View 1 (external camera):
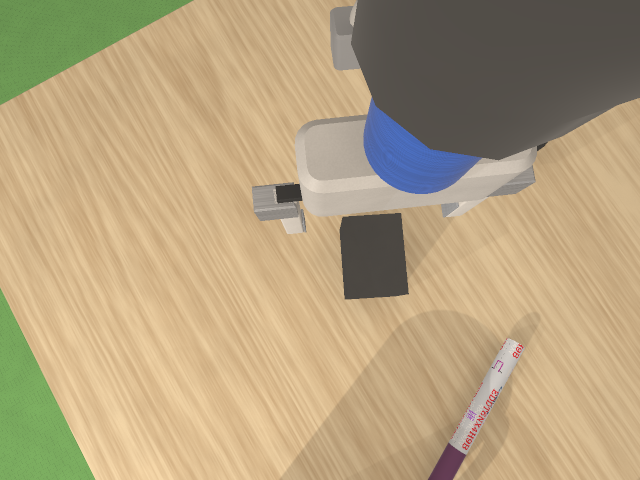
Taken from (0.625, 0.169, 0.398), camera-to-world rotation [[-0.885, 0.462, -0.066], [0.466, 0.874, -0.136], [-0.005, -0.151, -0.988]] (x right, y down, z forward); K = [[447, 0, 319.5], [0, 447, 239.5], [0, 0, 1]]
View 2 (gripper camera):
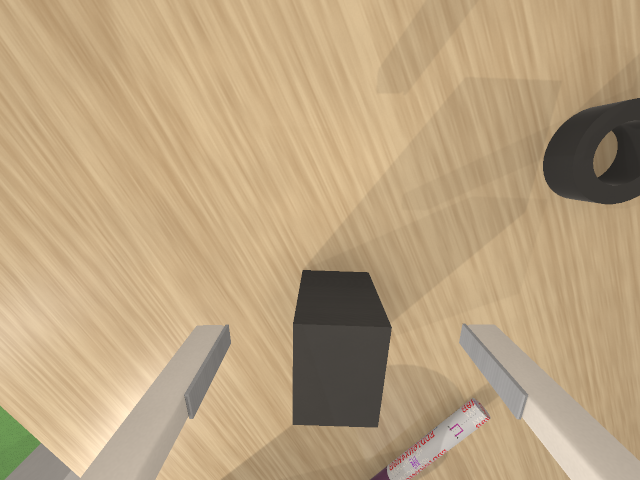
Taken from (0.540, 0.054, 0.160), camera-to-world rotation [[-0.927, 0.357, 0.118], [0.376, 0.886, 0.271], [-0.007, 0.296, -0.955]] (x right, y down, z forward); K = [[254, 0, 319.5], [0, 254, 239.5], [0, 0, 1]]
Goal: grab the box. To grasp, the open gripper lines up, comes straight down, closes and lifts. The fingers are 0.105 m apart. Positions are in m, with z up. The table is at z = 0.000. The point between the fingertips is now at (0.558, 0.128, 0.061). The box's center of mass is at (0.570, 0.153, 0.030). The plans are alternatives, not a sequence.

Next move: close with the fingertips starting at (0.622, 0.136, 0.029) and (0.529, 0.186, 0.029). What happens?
It's held firmly, and lifts cleanly.

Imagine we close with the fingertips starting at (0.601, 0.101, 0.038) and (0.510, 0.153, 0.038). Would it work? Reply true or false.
true

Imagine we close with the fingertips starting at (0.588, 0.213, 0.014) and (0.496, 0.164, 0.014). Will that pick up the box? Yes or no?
No
